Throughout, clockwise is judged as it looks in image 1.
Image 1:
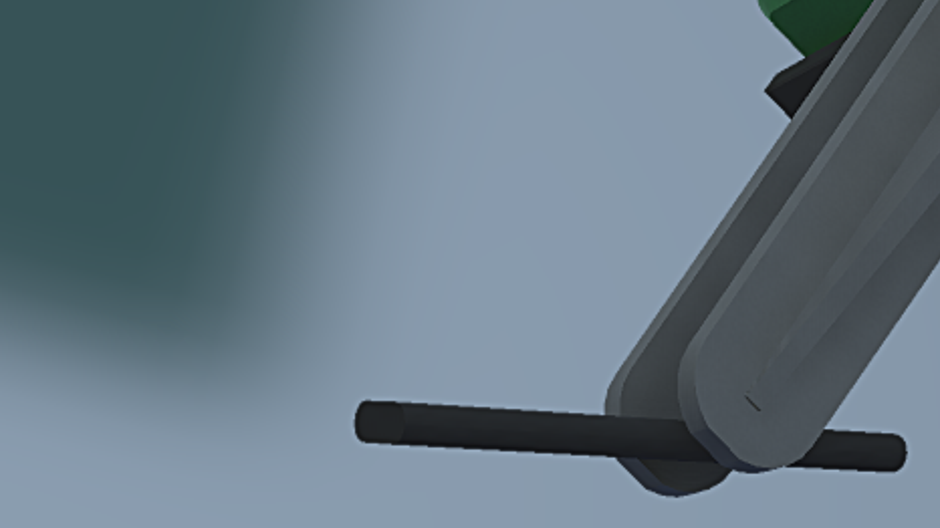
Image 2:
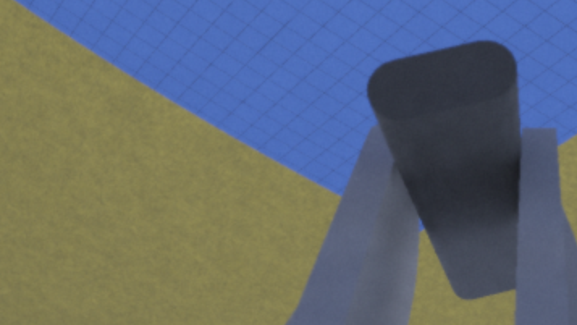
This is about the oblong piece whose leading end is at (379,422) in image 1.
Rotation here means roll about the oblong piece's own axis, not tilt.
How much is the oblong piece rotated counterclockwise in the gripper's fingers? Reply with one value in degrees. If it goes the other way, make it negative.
-15.1
